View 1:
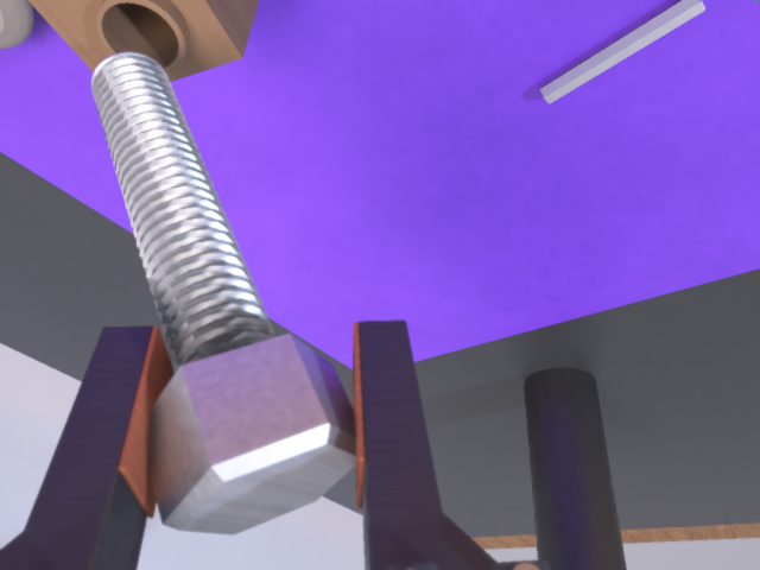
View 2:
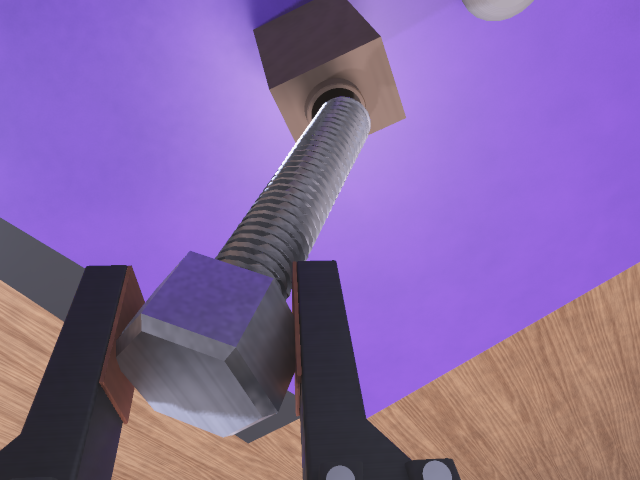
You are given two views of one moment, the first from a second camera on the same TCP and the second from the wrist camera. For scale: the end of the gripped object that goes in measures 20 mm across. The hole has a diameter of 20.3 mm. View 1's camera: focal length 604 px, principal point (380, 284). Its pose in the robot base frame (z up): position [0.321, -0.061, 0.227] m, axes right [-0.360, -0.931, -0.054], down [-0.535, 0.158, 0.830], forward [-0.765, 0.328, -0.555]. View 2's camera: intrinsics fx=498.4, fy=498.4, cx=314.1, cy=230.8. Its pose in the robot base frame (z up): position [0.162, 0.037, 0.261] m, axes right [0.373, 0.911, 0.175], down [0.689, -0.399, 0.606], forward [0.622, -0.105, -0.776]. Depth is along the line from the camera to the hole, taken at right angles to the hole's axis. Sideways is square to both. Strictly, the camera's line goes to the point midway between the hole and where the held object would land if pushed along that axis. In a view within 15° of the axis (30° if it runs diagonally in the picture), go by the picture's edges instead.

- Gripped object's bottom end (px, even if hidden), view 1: (130, 83)
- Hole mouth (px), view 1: (140, 37)
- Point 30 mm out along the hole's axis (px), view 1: (107, 111)
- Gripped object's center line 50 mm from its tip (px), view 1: (177, 214)
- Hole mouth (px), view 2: (336, 113)
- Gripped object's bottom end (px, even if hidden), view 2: (345, 121)
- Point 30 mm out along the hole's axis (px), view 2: (355, 149)
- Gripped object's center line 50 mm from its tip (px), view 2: (300, 196)
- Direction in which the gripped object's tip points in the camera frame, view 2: [0.30, -0.60, 0.74]
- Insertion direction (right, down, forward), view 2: [-0.18, -0.61, 0.78]
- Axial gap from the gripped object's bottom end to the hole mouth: 14.9 mm
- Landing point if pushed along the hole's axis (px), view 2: (336, 104)
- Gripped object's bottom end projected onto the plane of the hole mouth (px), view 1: (145, 49)
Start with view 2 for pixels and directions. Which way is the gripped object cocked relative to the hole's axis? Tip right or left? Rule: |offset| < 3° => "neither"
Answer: Right
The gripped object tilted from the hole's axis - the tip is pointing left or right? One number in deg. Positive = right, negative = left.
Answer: 25.2
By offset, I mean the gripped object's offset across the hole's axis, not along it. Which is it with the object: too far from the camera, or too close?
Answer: Too close to the camera, 3.3 mm.
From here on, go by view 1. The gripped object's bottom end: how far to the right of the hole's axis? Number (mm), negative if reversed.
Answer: 2.2
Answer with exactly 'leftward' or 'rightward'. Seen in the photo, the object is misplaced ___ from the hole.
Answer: rightward
